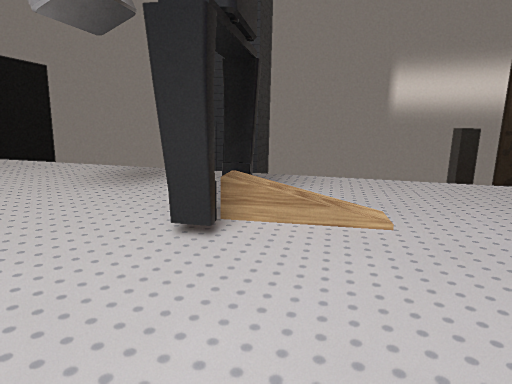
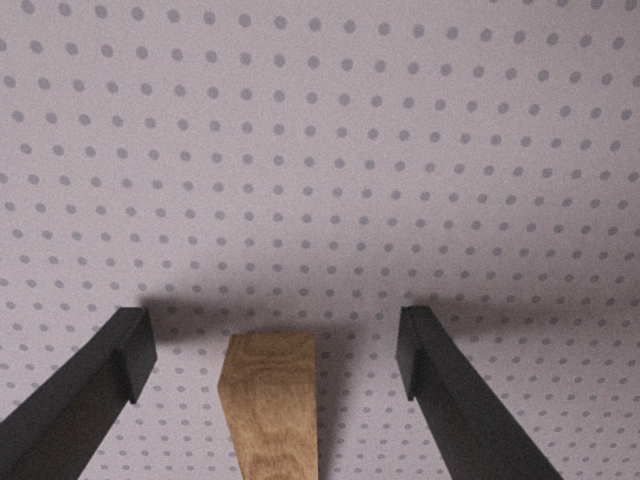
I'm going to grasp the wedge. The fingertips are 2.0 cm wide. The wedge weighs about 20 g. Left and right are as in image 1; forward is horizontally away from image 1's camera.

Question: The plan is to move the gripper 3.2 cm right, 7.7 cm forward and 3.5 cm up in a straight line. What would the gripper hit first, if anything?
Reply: The wedge
